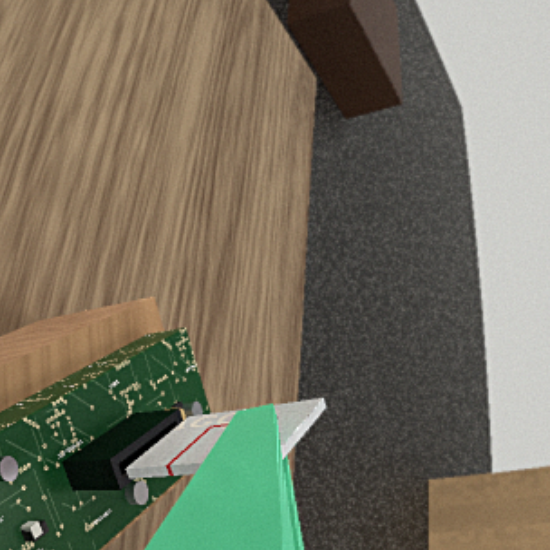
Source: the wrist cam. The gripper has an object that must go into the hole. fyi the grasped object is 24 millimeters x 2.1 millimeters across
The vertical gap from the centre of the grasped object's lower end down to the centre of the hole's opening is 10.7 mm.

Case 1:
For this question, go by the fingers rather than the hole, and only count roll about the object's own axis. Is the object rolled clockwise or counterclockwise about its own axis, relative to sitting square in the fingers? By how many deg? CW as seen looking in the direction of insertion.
0°
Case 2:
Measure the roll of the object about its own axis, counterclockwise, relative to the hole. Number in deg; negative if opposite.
2
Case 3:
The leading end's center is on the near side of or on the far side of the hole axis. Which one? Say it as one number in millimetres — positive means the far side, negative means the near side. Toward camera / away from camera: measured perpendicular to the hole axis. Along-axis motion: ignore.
-11.6
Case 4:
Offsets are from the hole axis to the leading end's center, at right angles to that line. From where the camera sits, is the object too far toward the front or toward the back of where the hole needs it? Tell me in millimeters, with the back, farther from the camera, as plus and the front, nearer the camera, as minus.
-11.6 mm
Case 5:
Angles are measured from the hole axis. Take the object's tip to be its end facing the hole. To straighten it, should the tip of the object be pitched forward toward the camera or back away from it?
The tip should be pitched forward toward the camera.
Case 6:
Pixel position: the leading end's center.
(159, 445)
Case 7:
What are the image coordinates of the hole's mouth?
(151, 446)
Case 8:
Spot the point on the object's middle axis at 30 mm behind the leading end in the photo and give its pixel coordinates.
(292, 431)
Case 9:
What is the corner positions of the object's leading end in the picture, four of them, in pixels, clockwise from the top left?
(124, 468), (187, 416), (191, 425), (128, 478)
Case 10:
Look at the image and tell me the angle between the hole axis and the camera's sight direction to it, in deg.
53°
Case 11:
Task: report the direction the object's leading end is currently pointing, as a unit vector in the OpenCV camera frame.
[-0.89, 0.21, 0.42]
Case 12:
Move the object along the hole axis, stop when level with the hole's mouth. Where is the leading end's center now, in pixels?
(118, 448)
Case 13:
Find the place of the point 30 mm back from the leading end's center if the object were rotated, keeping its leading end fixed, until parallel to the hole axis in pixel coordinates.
(295, 434)
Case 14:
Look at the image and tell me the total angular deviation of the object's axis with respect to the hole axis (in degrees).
2°
